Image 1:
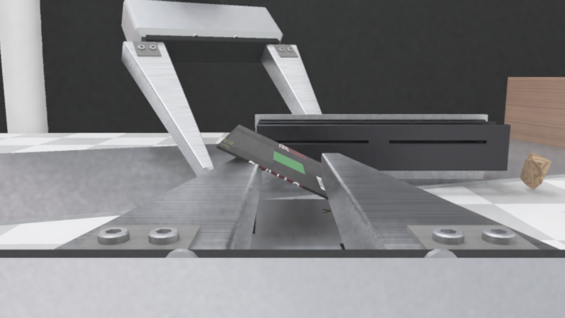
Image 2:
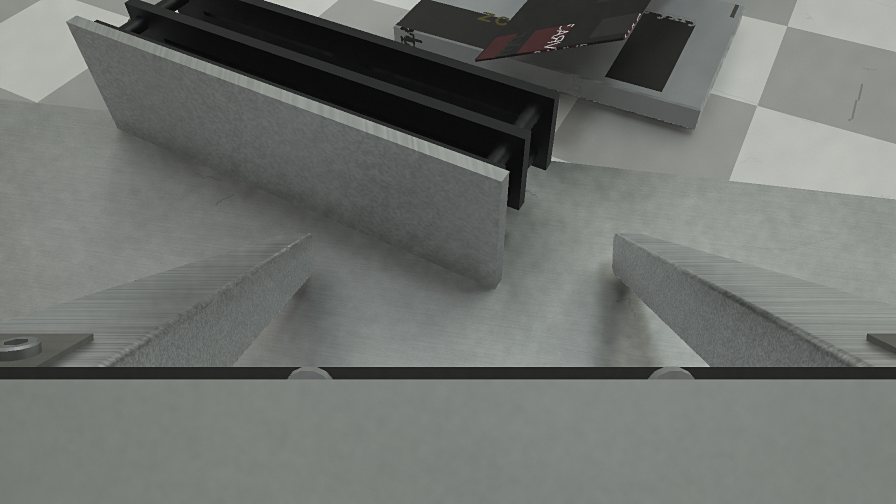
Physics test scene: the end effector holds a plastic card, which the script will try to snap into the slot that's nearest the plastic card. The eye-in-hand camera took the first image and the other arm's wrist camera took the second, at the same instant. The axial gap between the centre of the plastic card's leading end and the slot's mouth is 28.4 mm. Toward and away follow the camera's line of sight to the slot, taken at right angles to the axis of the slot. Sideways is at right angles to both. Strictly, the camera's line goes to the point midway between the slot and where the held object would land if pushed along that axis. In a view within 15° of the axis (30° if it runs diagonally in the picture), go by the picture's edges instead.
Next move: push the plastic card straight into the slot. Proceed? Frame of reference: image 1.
No. Twist the plastic card 25° counterclockwise, as seen from its rear end. Shift the plastic card 19.0 mm right and 0.9 mm toward the bottom of the picture. Then slide it straight in.

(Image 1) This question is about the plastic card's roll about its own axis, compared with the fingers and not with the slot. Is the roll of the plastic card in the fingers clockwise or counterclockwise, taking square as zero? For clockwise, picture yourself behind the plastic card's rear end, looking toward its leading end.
Clockwise
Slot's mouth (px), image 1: (320, 142)
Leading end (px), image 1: (287, 148)
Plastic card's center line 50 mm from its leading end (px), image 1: (288, 163)
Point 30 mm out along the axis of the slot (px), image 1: (324, 150)
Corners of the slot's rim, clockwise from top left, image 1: (273, 140), (367, 140), (366, 143), (273, 143)
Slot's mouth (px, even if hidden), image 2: (447, 83)
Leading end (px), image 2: (543, 50)
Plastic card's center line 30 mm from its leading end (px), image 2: (579, 5)
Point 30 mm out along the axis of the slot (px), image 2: (492, 35)
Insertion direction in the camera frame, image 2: [-0.49, 0.66, -0.57]
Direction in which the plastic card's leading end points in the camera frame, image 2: [-0.49, 0.68, -0.56]
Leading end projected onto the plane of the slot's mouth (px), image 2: (503, 99)
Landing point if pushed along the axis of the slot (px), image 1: (286, 140)
